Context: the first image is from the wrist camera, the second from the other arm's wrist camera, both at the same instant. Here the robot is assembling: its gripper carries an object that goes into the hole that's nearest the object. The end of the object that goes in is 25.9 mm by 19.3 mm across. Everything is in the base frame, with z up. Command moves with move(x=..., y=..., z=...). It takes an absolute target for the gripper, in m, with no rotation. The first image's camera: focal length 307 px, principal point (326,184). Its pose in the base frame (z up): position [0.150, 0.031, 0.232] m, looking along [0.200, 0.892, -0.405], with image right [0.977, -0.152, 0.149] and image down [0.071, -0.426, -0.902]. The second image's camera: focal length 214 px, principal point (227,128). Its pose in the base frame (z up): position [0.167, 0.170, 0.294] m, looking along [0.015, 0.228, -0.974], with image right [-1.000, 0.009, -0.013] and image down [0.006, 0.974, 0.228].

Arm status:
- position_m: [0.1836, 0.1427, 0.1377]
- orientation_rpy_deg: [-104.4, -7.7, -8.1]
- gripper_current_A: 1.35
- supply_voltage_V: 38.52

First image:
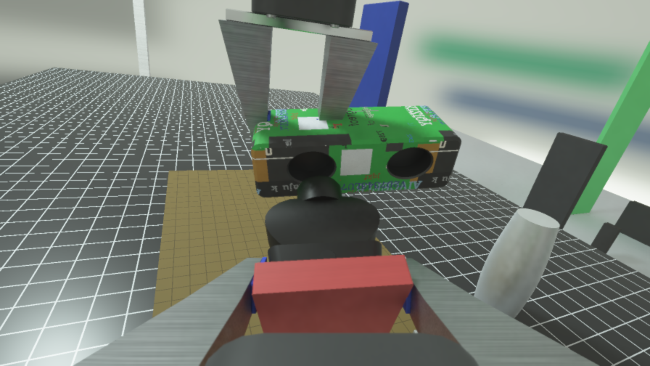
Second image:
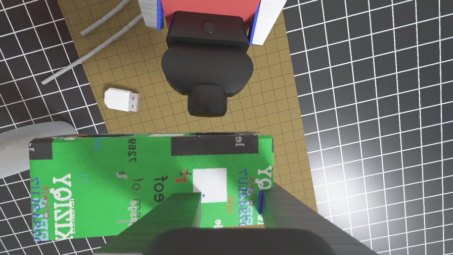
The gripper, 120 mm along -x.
move(x=0.0636, y=0.1427, z=0.1377)
